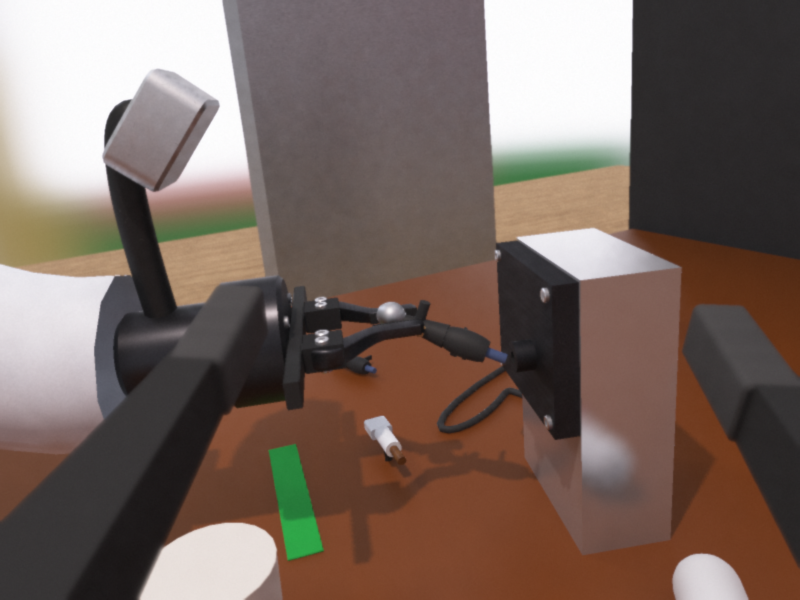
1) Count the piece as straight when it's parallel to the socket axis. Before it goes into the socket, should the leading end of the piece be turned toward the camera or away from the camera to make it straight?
away
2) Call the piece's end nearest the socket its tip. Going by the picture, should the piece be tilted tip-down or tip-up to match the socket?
tip-up
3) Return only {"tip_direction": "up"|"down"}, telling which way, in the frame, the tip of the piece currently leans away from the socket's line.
{"tip_direction": "down"}
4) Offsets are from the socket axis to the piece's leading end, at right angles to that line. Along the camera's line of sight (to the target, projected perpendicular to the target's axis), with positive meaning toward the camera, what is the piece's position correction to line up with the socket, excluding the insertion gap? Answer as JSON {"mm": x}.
{"mm": -5}
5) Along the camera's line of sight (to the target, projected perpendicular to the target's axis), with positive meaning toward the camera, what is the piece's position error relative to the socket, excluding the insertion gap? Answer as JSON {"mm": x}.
{"mm": 5}
